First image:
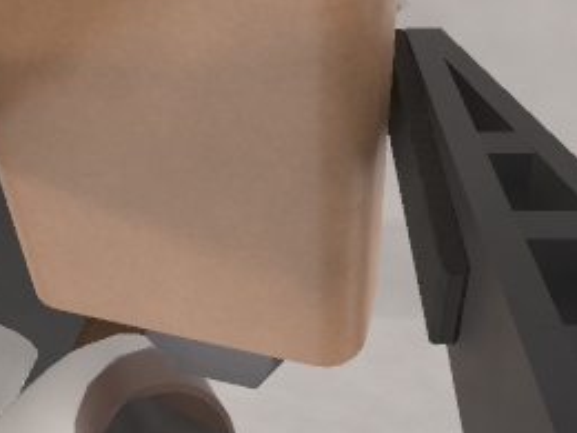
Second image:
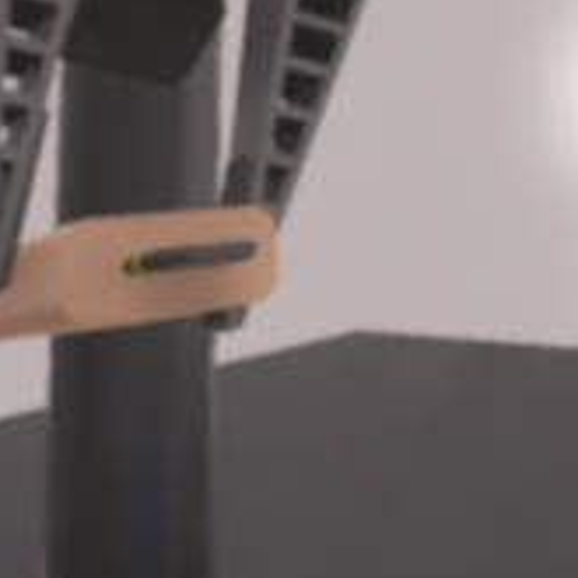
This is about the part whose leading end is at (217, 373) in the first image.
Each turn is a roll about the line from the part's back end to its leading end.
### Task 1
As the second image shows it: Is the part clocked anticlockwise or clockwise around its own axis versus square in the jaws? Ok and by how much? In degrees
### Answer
anticlockwise, 15 degrees

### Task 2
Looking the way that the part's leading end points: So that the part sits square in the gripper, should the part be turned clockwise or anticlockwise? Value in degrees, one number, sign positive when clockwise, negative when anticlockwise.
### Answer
-15

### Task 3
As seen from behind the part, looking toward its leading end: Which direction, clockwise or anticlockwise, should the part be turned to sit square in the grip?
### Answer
anticlockwise

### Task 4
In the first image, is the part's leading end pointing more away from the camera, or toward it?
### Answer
away

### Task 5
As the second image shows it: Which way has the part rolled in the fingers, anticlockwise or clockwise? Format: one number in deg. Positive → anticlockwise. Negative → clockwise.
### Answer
15
